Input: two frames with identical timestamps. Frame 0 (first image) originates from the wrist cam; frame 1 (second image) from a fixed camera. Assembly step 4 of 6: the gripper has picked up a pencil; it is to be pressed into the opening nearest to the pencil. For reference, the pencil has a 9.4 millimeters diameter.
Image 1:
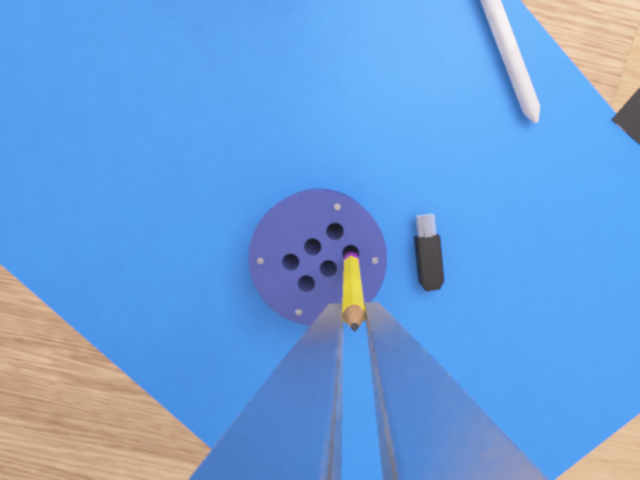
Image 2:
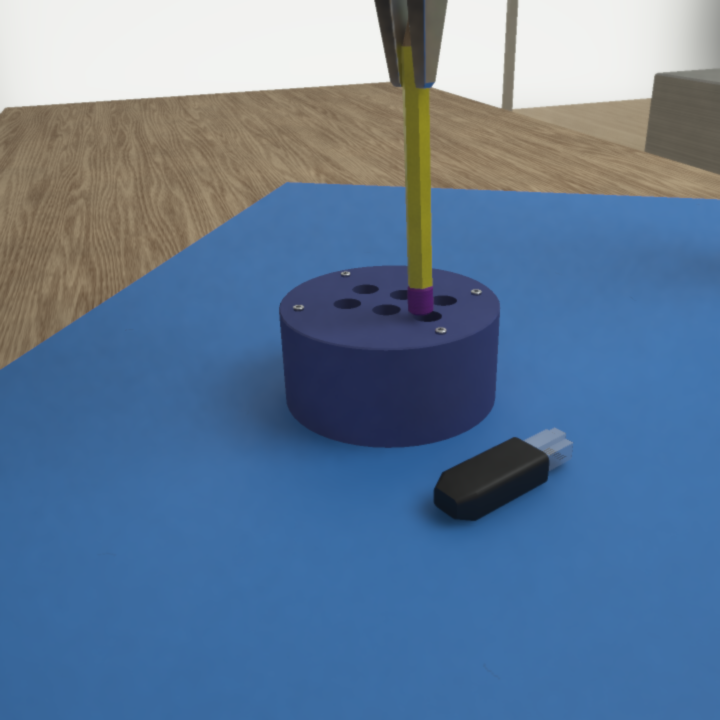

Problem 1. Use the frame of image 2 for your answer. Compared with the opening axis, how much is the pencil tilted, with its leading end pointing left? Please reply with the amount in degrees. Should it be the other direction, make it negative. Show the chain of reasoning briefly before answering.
Leading end at (420, 312)
50 mm back along its center line: (417, 175)
If it were straight, that would be at (421, 176)
The difference has a component of 3.8 px left
At about 2.92 px/mm, that's 3.8 / 2.92 = 1.3 mm
Its tail end leans asin(1.3 / 50) = 1° that way, so its leading end points right
=> -1
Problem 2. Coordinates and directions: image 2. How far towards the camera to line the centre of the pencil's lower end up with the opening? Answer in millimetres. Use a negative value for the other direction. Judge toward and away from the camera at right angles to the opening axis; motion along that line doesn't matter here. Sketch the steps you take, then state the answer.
Image 2: leading end at (420, 312), opening at (427, 316)
Image 1: leading end at (351, 259), opening at (350, 253)
Let g be the gap along the axis, d the offset away from image 2's camera, and s the offset to the right in image 2
s ≈ -2.5 mm
In image 2 it looks 1.5 mm out along the axis: 0.92 g + 0.39 d = 1.5
In image 1 it looks 3.7 mm out along the axis: 0.22 g - 0.74 d - 0.63 s = 3.7
Solving: g = 2.5 mm, d = -2.1 mm
=> -2.1
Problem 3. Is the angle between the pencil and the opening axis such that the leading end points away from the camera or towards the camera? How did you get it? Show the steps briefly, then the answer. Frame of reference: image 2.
Leading end at (420, 312)
50 mm back along its center line: (417, 175)
If it were straight, that would be at (421, 176)
The difference has a component of 1.5 px away from the camera
At about 0.67 px/mm, that's 1.5 / 0.67 = 2.2 mm
Its tail end leans asin(2.2 / 50) = 3° that way, so its leading end points towards the camera
=> Towards
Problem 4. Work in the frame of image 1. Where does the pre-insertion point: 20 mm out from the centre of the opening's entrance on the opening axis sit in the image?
(352, 260)
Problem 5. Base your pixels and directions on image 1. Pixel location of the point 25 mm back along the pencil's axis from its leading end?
(351, 269)
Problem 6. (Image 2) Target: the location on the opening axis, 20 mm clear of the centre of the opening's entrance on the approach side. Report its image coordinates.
(428, 265)
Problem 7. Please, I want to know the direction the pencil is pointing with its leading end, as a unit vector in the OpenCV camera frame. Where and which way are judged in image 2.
[0.05, 0.91, 0.40]
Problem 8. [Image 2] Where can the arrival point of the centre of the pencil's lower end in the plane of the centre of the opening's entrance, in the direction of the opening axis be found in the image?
(420, 318)
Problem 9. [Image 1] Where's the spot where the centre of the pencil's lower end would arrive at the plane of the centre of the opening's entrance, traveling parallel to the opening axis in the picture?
(351, 258)
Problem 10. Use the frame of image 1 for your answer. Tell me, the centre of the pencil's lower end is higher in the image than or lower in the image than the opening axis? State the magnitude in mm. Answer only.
3.3 mm lower
